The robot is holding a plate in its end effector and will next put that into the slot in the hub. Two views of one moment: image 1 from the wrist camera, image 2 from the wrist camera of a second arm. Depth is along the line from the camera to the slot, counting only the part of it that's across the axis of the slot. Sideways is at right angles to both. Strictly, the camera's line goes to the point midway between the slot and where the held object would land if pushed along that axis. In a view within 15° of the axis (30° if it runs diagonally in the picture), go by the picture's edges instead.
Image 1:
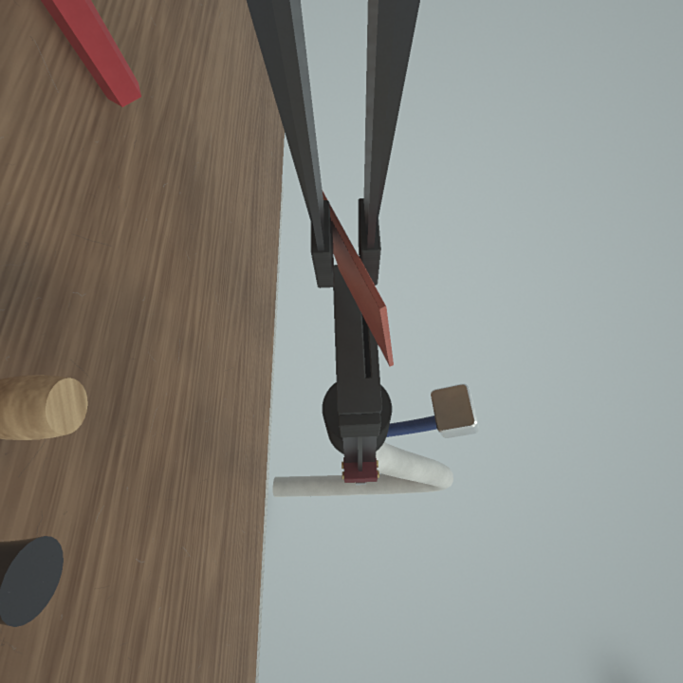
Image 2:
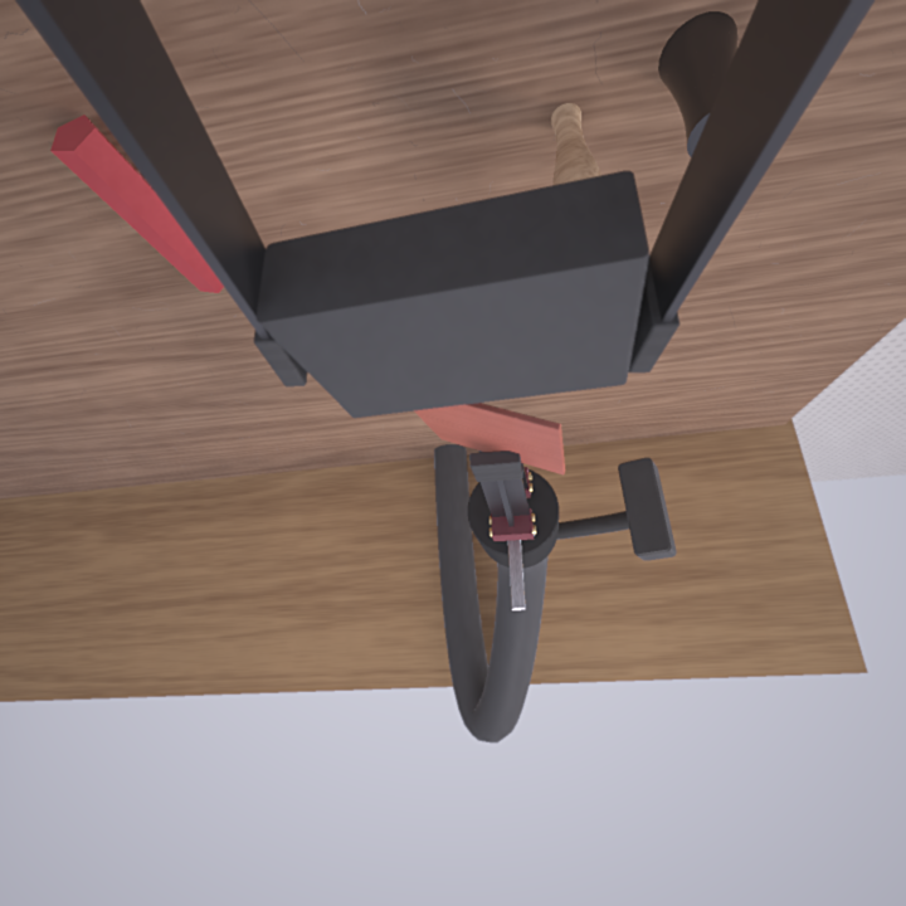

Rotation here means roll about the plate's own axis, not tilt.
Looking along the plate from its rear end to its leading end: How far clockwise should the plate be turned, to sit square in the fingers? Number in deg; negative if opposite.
22.4
